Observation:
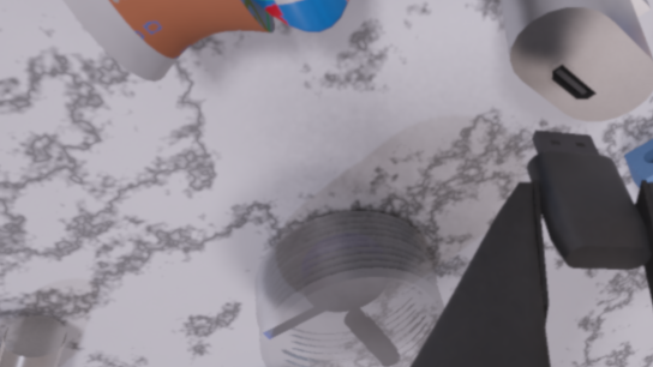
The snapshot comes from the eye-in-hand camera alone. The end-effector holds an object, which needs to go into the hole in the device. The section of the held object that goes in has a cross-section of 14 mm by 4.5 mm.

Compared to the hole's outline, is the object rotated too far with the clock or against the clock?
against

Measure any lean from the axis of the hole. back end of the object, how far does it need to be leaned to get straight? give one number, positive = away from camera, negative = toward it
+6°

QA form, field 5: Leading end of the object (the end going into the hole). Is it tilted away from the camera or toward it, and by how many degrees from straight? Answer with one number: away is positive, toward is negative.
6°

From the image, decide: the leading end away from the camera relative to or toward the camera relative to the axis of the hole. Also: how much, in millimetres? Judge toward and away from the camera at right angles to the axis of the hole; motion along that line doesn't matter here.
away, 2.3 mm

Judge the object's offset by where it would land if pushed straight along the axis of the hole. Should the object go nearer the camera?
Yes

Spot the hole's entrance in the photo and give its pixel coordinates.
x=572, y=84

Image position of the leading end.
x=559, y=138

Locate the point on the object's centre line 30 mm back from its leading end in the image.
x=600, y=237

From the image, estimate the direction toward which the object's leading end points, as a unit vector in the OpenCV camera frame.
[-0.17, -0.65, 0.74]

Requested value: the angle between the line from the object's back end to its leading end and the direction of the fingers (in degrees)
11°

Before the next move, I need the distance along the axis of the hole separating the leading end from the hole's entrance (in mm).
14.2 mm

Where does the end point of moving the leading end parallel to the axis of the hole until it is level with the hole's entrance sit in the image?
x=550, y=95
